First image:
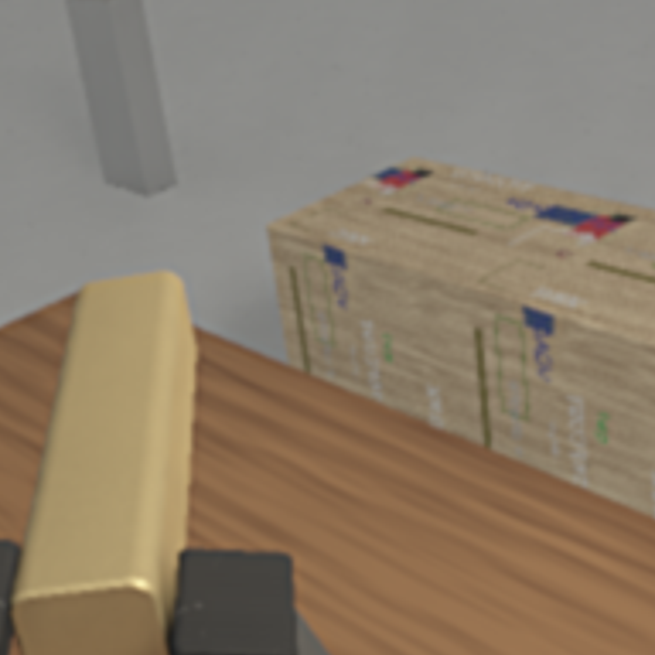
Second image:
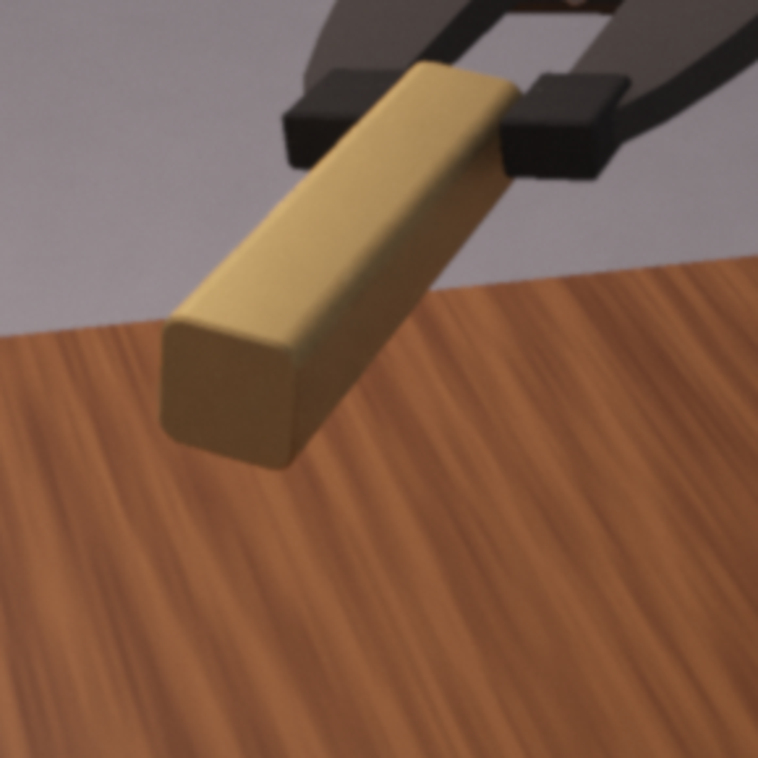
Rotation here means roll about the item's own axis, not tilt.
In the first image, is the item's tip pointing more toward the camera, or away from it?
Away
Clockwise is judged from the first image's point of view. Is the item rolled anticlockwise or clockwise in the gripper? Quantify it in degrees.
Anticlockwise, 12°
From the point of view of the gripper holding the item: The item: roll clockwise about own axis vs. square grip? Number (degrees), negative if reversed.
-12
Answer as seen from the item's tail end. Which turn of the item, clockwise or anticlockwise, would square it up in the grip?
Clockwise
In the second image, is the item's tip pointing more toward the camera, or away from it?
Toward
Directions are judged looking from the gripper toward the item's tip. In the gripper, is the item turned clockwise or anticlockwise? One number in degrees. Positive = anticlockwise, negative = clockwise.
12
